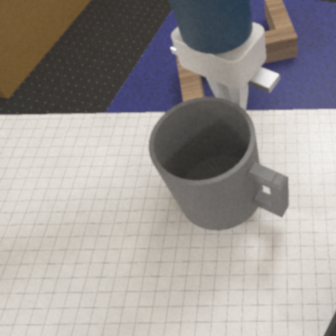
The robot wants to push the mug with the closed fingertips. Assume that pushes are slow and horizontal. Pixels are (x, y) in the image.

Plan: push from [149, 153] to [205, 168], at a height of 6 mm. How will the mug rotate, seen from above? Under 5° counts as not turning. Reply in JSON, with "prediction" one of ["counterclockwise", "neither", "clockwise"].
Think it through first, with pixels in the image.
In the image, it goes mostly right.
The center of mass is at [220, 173]. Projected to the push's height, it's at [225, 189].
The push's line passes above the center of mass.
Pushing right, above the center of mass, turns it clockwise.
Answer: {"prediction": "clockwise"}
